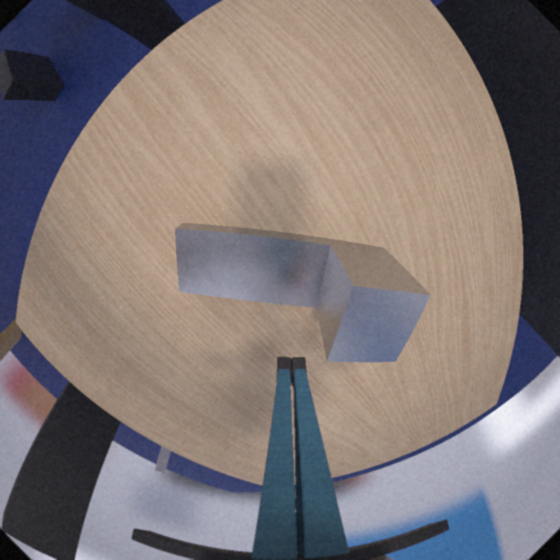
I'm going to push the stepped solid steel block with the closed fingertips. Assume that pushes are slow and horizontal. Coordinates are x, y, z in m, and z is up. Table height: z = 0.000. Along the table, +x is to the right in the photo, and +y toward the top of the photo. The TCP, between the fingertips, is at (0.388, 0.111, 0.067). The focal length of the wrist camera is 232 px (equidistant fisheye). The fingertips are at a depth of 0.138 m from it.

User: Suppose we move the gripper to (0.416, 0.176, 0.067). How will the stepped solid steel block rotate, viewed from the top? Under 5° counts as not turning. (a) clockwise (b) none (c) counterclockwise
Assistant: b

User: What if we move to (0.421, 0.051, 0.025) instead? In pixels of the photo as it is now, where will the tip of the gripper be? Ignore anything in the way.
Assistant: (322, 369)

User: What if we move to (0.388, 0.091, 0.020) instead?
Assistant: (288, 335)

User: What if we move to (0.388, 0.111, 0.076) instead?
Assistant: (291, 373)
